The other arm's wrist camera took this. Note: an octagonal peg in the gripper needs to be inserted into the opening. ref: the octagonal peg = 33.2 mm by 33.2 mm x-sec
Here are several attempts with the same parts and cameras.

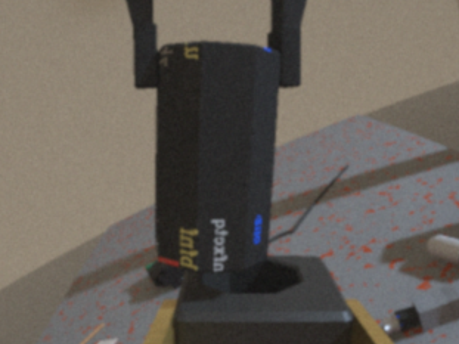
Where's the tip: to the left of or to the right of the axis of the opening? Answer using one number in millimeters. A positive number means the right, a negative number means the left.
-13
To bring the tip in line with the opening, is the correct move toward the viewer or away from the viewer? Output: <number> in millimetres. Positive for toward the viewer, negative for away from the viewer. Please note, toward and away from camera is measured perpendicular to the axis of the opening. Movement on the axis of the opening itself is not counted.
-10
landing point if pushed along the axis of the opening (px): [210, 283]

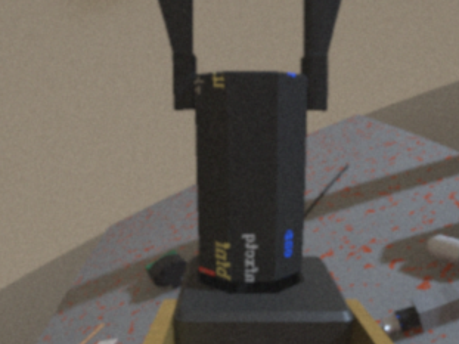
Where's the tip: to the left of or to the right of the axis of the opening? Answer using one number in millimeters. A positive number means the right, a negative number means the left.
0
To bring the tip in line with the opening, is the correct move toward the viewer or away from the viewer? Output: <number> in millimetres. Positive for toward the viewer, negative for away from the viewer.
0
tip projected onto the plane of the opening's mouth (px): [249, 273]

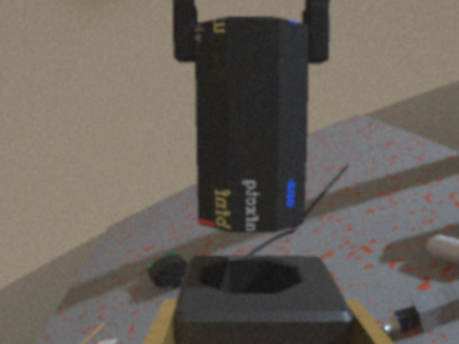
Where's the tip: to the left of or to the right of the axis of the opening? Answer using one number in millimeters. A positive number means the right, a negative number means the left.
0
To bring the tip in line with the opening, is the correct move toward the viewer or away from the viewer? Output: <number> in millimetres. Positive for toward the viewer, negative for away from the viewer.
0
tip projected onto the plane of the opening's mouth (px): [249, 273]

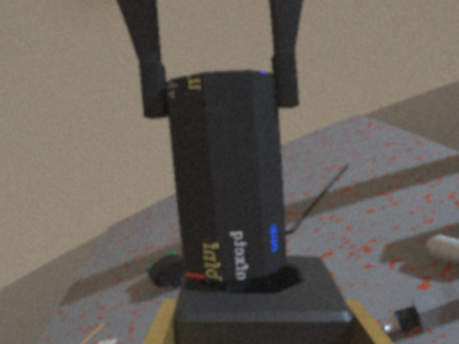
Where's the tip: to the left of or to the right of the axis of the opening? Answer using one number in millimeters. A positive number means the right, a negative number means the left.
-5
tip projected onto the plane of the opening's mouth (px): [234, 273]
